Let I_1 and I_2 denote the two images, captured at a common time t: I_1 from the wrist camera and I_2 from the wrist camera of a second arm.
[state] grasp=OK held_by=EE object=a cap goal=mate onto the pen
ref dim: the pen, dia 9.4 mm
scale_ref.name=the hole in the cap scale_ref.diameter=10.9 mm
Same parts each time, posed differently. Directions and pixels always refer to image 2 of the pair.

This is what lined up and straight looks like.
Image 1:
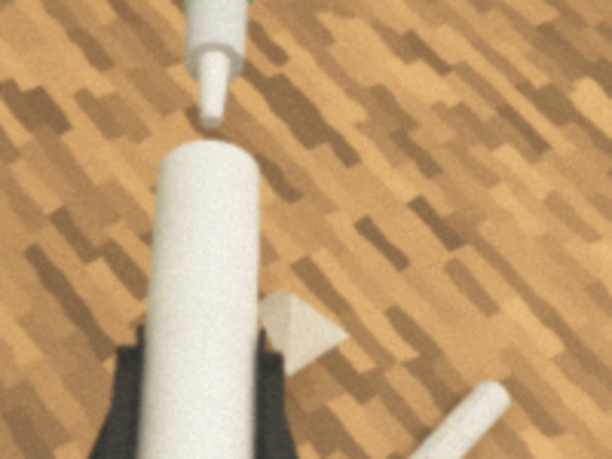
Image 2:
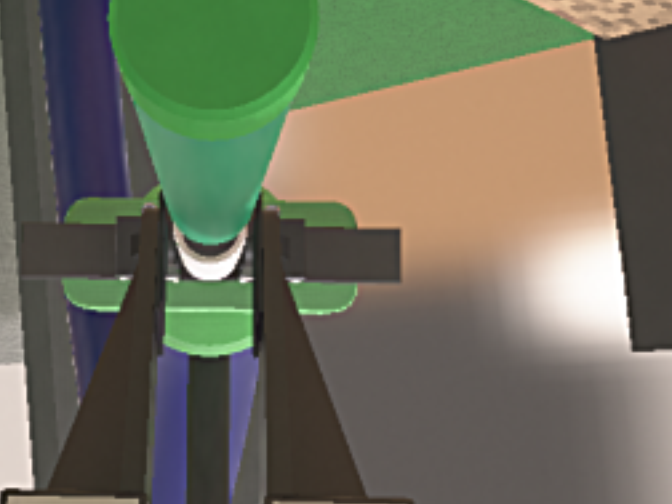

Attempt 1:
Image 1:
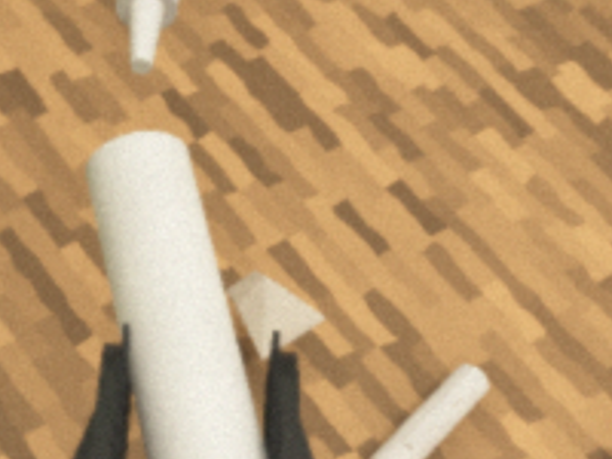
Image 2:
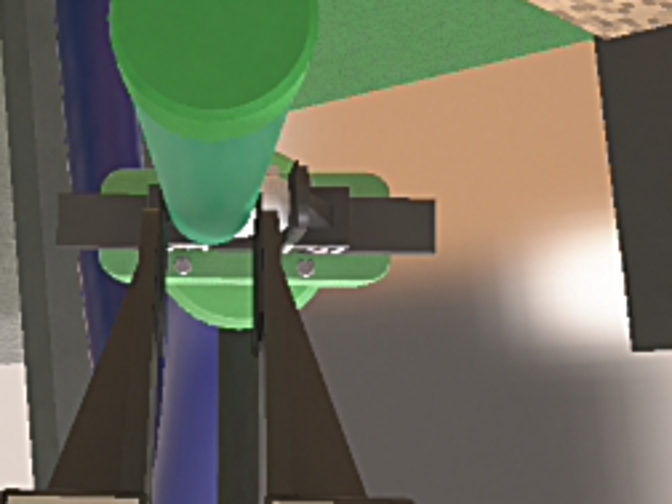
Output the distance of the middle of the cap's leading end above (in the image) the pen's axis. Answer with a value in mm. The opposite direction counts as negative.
5.0

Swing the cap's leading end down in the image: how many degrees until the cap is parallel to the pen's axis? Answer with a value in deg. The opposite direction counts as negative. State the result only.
-7

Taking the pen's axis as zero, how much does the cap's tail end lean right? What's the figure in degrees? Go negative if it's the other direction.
15

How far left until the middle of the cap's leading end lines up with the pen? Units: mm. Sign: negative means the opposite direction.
0.2

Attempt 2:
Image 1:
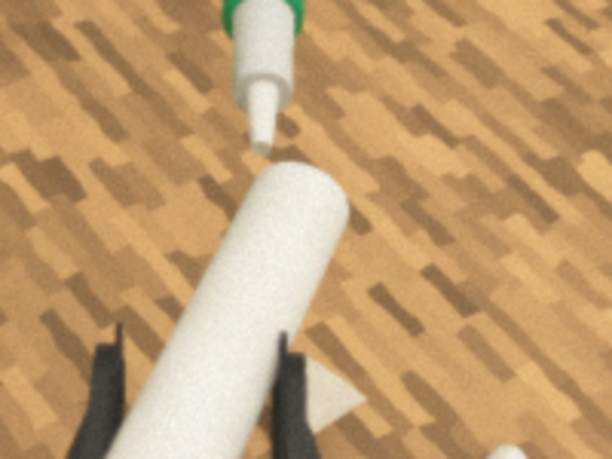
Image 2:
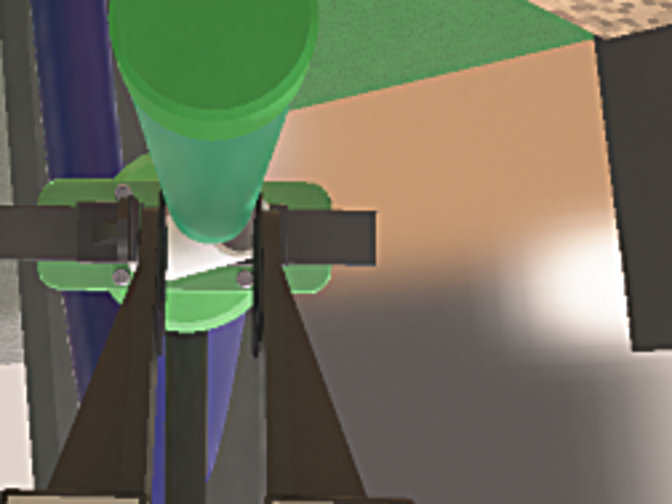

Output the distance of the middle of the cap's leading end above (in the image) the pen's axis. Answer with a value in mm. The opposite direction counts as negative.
0.9

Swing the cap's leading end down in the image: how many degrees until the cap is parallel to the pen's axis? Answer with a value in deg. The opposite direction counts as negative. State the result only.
2

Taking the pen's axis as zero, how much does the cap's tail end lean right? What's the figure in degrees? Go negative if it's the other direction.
-20

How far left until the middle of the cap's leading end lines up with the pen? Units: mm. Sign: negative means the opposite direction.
5.5

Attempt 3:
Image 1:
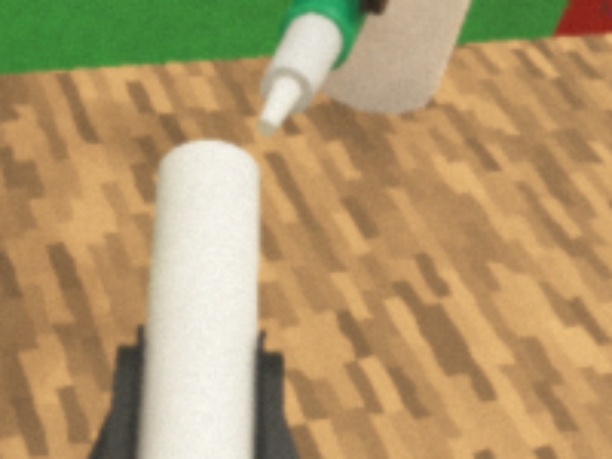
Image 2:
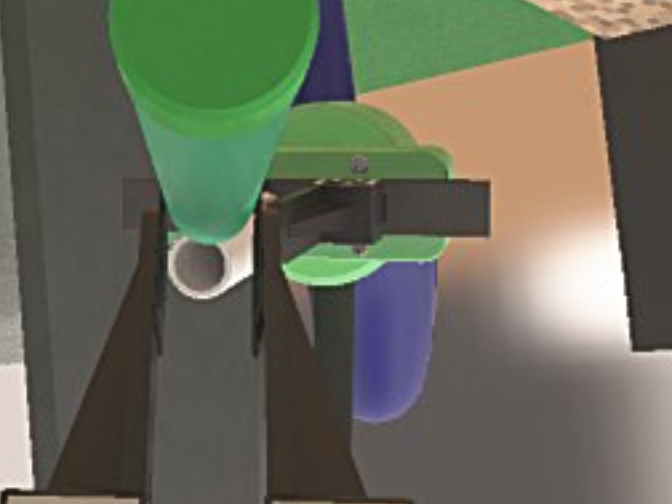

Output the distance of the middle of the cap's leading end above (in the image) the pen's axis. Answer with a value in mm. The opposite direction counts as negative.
-6.0

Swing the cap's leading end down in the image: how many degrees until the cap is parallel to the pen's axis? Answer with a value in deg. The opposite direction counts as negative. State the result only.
-13

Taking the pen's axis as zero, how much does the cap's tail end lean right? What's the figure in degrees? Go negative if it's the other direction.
17

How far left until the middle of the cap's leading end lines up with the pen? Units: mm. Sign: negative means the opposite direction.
-2.1

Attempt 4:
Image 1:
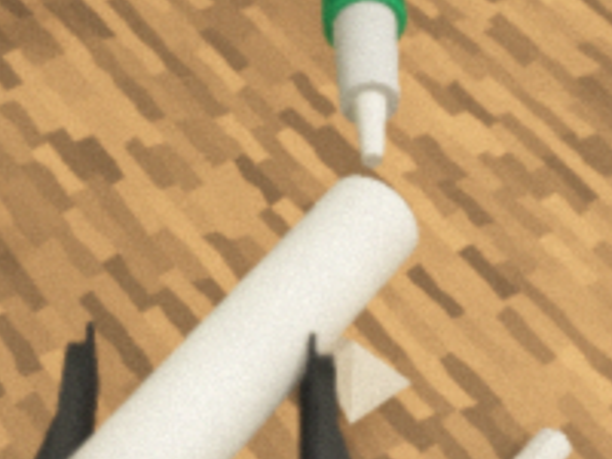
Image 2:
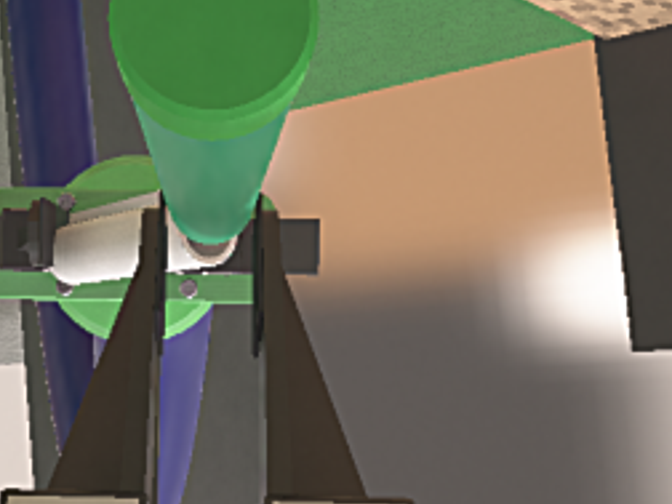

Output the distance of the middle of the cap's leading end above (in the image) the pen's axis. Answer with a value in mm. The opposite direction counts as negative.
-0.1

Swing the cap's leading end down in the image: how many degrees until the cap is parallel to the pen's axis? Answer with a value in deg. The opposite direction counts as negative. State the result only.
1

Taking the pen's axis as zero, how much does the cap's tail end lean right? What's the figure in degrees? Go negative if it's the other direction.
-35

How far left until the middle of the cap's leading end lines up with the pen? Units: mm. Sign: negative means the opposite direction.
-0.3
